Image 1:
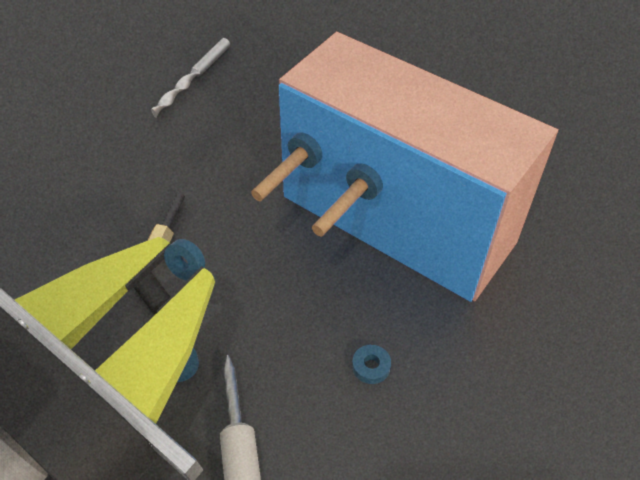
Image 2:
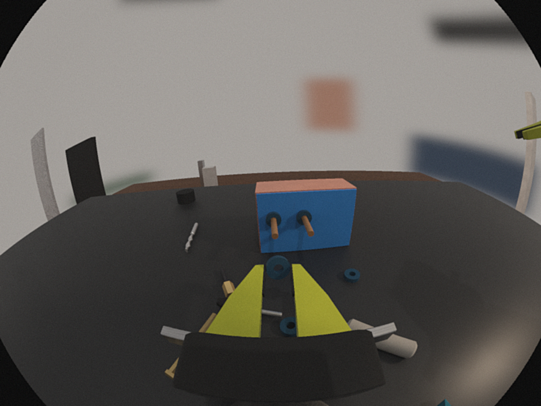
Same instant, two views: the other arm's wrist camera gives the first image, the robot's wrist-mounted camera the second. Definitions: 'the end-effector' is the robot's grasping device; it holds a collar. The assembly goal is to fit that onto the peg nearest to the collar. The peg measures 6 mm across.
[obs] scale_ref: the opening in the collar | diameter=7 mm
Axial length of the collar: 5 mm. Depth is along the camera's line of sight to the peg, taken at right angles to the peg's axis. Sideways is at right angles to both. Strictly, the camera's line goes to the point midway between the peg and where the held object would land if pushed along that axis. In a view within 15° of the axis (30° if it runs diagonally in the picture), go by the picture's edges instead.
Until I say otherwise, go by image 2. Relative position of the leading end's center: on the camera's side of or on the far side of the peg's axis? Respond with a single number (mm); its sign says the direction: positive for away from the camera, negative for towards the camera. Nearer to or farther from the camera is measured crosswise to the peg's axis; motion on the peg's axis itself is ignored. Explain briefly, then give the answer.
Image 2: leading end at [277, 266], peg at [275, 236]
Image 1: leading end at [188, 256], peg at [256, 195]
Let g be the gap along the axis, d the offset away from image 2's camera, and s the offset to the right in image 2
s ≈ -0.5 mm
In image 2 it looks 21.5 mm out along the axis: 0.52 g + 0.86 d = 21.5
In image 1 it looks 37.4 mm out along the axis: 0.87 g + 0.41 d - 0.27 s = 37.4
Solving: g = 43.4 mm, d = -1.3 mm
Final answer: -1.3
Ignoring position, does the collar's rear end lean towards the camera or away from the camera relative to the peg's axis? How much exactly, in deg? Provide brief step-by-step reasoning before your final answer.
Leading end at [277, 266]
10 mm back along its center line: [279, 271]
If it were straight, that would be at [278, 275]
The difference has a component of 3.2 px towards the camera
At about 1.08 px/mm, that's 3.2 / 1.08 = 3.0 mm
Its rear end leans asin(3.0 / 10) = 17° that way, so its leading end points away from the camera
Final answer: towards, 17°
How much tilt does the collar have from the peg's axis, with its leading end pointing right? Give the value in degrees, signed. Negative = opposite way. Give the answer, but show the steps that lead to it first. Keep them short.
Leading end at [277, 266]
10 mm back along its center line: [279, 271]
If it were straight, that would be at [278, 275]
The difference has a component of 2.2 px right
At about 1.51 px/mm, that's 2.2 / 1.51 = 1.5 mm
Its rear end leans asin(1.5 / 10) = 9° that way, so its leading end points left
Final answer: -9
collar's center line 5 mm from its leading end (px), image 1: [181, 262]
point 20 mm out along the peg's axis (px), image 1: [226, 223]
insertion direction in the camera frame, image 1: [0.59, -0.63, 0.51]
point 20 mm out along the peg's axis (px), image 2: [276, 248]
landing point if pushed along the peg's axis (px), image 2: [274, 235]
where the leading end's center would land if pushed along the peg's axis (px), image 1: [255, 193]
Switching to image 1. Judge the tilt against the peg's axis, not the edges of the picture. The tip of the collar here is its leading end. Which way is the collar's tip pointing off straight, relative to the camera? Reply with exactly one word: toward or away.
away
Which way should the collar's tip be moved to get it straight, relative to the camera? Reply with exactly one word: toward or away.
toward
